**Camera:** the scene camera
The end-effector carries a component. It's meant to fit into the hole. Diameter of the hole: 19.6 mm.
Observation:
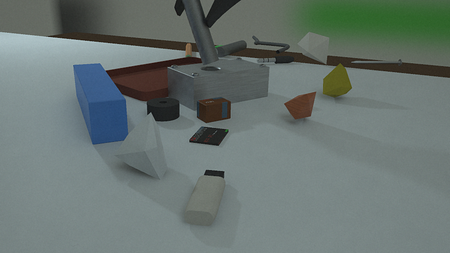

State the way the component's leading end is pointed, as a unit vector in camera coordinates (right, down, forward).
[0.31, 0.92, 0.23]
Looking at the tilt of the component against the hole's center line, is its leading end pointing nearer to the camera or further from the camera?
Nearer
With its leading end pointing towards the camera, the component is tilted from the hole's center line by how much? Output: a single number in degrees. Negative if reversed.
7
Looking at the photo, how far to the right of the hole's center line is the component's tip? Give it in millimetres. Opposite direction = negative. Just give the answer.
0.4
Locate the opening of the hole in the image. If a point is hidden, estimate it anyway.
(210, 68)
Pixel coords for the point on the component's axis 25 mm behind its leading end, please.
(203, 38)
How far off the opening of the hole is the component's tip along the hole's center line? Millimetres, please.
6.2 mm
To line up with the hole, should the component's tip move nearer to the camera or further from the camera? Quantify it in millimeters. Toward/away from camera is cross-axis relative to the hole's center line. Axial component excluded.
Hard to tell from this view: somewhere between 8.0 mm nearer and 12.0 mm further. I'd look again from closer, or from another side.
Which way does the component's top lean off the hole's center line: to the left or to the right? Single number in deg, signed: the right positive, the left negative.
-19
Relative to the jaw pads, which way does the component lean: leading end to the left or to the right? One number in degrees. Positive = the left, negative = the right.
-37
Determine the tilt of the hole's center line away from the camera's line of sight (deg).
78°
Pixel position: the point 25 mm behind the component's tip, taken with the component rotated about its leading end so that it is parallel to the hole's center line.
(211, 38)
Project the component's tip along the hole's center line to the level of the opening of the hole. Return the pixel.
(211, 68)
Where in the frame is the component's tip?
(211, 62)
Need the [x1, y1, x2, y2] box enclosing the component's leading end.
[203, 59, 219, 65]
